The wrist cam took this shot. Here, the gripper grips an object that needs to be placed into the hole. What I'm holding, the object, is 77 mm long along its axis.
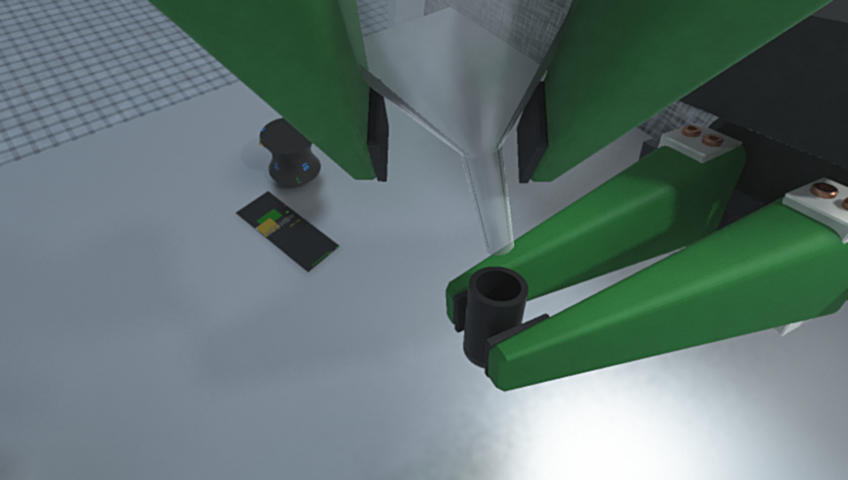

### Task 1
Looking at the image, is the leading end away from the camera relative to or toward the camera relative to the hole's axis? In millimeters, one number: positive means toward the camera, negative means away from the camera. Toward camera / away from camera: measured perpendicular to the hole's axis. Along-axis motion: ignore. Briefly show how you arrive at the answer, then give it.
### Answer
Leading end at (499, 245), hole at (498, 285)
Gap along the axis ≈ 3.7 mm
Pushed straight in, it lands at (497, 257)
Its miss has a component of 27.7 px away from the camera
Scale that way ≈ 2.56 px/mm
Offset = 27.7 / 2.56 = 10.8 mm
Answer: -10.8
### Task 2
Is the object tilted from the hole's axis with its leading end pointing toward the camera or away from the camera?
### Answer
away
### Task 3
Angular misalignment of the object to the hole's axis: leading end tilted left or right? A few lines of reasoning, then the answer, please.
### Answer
Leading end at (499, 245)
50 mm back along its center line: (461, 45)
If it were straight, that would be at (528, 36)
The difference has a component of 64.8 px left
At about 5.3 px/mm, that's 64.8 / 5.3 = 12.2 mm
Its rear end leans asin(12.2 / 50) = 14° that way, so its leading end points right
Answer: right
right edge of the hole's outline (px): (521, 289)
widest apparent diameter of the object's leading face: 29 px
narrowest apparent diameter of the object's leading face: 18 px
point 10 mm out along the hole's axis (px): (503, 253)
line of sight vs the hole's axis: 48°
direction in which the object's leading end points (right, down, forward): [0.23, 0.76, 0.60]
